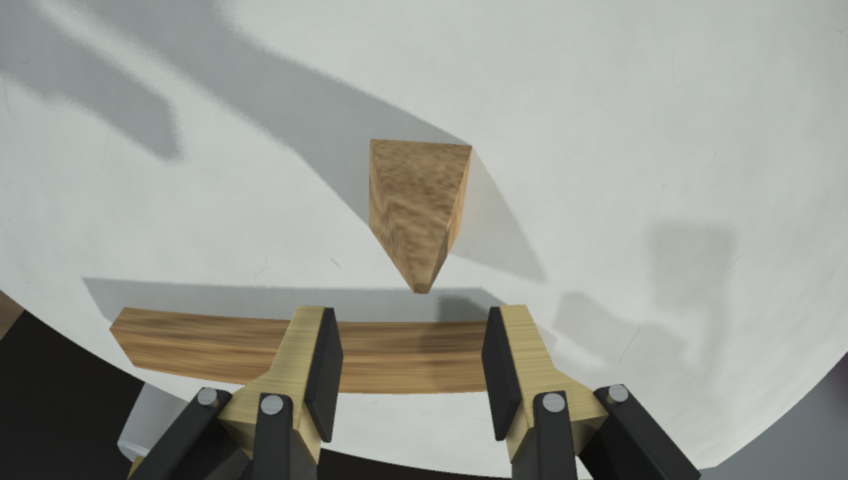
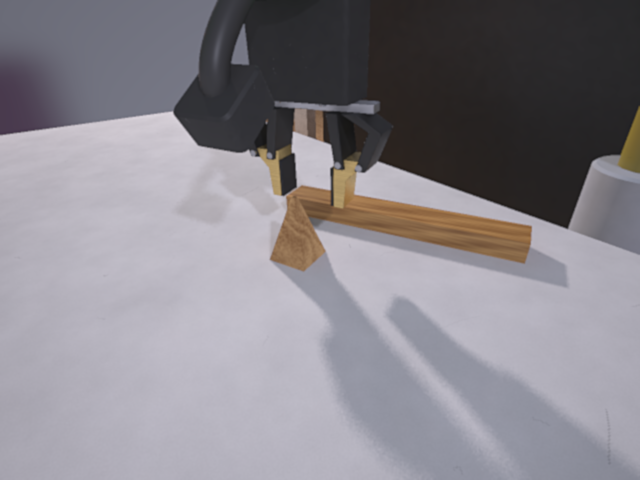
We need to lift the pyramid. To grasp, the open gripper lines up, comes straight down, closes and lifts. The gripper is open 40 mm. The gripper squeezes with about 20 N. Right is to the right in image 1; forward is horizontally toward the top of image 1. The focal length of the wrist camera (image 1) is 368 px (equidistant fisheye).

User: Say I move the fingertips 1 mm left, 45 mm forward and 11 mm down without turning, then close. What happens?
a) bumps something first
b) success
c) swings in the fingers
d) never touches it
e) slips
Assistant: d

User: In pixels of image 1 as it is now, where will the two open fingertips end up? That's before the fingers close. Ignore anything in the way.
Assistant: (320, 159) and (492, 159)
